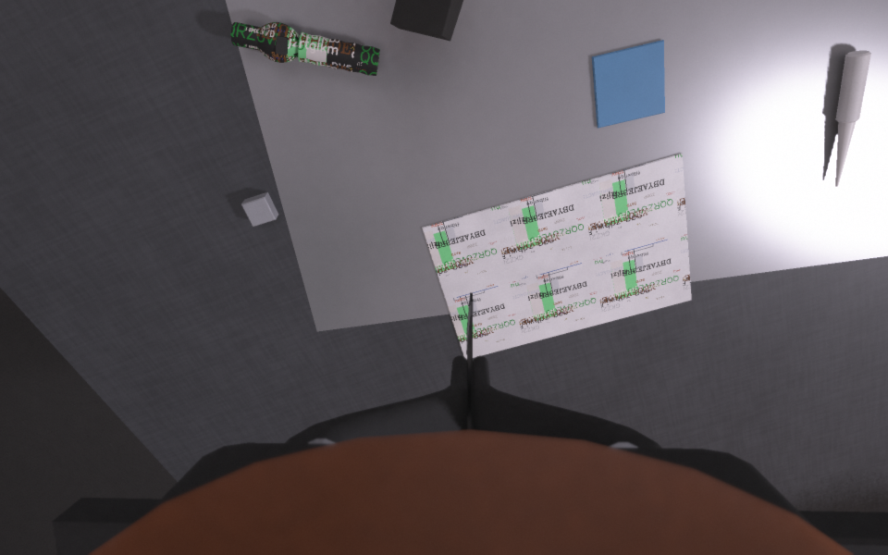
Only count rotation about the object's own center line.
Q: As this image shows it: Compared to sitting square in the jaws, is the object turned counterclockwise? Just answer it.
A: No
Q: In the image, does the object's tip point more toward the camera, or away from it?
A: Away
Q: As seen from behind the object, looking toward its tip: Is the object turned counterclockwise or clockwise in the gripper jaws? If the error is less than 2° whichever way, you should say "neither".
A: Clockwise
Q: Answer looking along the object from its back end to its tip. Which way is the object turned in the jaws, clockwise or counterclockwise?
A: Clockwise
